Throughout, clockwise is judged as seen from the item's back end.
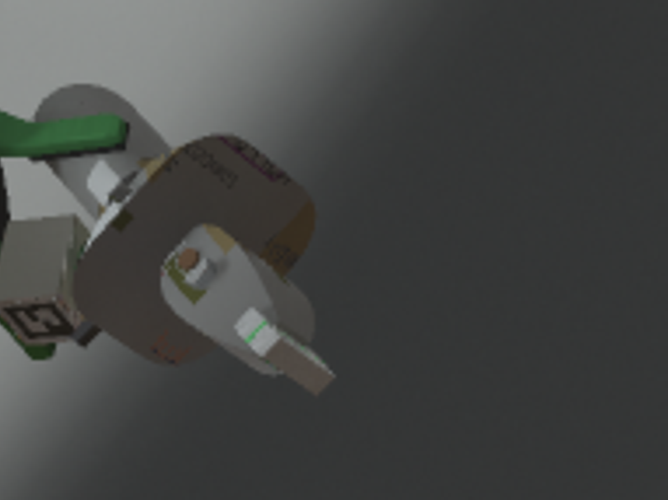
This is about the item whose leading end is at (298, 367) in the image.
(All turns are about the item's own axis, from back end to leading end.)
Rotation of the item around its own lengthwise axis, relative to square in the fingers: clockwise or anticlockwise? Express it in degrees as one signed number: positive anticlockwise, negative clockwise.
-12
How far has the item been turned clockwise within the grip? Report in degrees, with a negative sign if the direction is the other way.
+12
